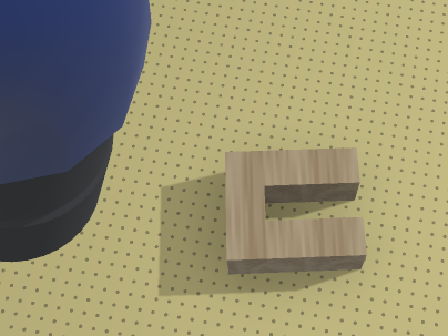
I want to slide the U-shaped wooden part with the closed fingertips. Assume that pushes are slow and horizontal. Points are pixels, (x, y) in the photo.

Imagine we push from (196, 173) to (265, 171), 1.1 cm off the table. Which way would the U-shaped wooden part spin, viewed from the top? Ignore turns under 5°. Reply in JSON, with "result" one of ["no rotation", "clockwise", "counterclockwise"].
{"result": "clockwise"}
